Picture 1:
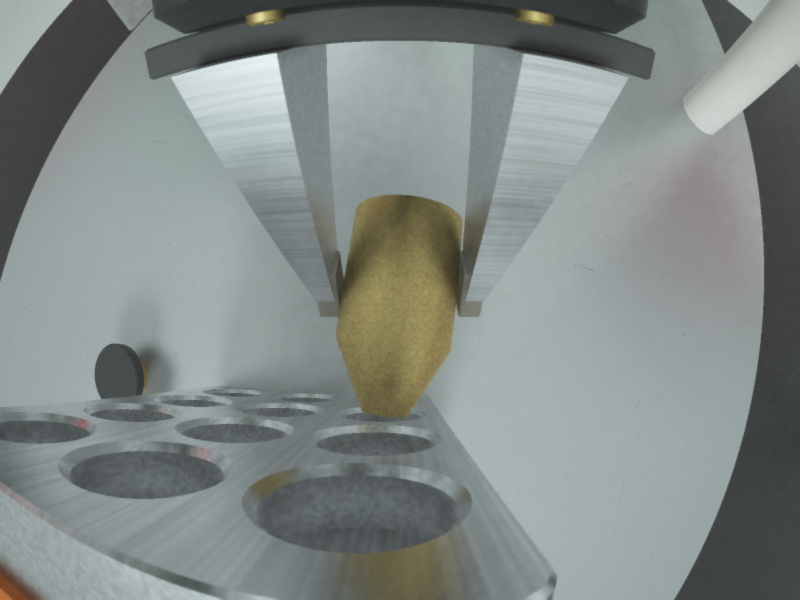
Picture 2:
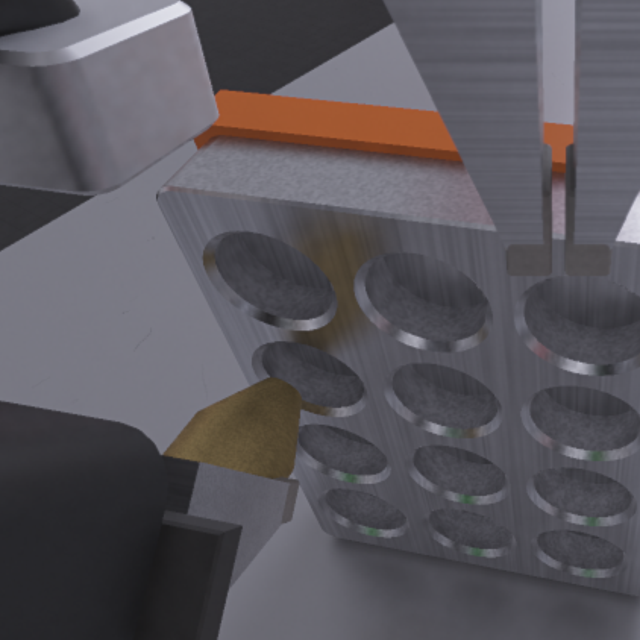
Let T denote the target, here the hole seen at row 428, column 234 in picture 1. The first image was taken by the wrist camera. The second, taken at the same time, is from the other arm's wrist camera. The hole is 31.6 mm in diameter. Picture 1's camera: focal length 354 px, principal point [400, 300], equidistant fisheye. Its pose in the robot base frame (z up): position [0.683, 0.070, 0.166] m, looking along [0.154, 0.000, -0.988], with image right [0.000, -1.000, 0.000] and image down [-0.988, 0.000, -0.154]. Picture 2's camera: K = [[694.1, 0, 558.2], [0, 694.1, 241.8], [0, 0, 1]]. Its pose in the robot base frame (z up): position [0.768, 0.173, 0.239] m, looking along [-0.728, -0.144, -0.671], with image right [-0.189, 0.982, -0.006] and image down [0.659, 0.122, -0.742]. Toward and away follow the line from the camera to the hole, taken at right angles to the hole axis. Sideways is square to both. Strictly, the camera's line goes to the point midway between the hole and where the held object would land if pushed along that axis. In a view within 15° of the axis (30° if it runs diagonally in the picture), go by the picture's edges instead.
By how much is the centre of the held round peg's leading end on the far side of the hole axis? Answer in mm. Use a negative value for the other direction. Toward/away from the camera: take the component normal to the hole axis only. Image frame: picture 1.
-17

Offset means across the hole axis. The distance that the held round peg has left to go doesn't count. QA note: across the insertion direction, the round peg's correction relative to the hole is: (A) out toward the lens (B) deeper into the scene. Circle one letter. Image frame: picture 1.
B

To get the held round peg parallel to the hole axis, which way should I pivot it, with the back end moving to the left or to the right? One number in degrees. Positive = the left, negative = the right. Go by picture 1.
+7

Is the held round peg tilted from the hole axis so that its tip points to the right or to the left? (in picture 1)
Left

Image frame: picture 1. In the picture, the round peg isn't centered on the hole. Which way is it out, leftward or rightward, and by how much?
Rightward, 41 mm
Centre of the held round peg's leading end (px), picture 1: [384, 412]
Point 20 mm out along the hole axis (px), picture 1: [233, 359]
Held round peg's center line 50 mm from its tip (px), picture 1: [408, 223]
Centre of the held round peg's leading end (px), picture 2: [283, 390]
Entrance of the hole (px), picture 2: [442, 402]
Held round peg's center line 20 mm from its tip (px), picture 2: [238, 451]
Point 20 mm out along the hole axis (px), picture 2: [419, 465]
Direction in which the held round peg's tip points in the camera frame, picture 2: [0.31, -0.65, 0.70]
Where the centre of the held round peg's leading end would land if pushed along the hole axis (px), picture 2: [296, 368]
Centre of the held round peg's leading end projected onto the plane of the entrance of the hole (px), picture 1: [384, 442]

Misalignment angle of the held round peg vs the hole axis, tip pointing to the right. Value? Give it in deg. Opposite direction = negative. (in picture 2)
+6

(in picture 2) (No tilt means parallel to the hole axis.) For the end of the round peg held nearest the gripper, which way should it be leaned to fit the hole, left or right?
right
